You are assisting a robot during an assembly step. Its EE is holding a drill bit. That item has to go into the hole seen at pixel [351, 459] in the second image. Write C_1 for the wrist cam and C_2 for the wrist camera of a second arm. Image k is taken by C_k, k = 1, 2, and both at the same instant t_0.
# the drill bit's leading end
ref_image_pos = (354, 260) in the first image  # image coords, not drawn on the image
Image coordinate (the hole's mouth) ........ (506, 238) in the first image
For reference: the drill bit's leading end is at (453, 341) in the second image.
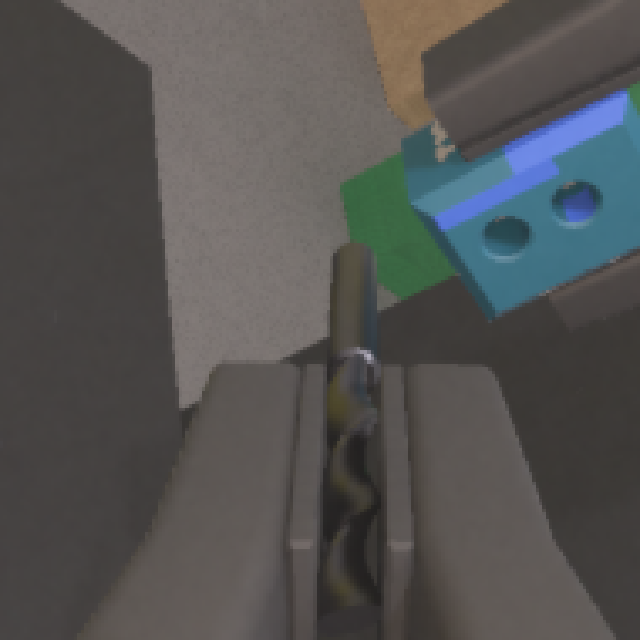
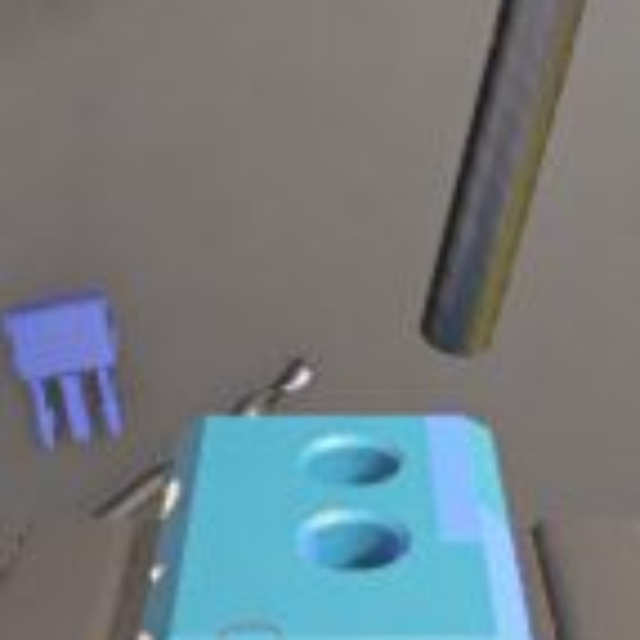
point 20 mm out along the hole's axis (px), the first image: (528, 326)
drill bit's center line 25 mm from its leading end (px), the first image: (353, 340)
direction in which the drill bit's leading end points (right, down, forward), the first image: [0.03, -0.53, 0.85]
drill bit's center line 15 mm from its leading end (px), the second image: (497, 176)
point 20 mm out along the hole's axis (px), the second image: (353, 188)
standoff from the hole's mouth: 0.6 mm
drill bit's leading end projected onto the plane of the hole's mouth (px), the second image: (452, 349)
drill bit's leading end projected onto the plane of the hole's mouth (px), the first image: (354, 257)

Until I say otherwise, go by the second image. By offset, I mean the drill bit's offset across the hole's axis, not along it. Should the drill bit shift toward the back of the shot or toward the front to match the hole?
Toward the front

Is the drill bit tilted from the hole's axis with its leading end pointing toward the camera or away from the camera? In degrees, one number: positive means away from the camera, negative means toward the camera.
+4

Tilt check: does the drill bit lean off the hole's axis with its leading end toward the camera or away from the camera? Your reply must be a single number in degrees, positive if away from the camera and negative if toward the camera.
+4

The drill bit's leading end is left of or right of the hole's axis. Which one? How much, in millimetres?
7.5 mm right

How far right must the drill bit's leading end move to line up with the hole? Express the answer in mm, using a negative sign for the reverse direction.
-7.5
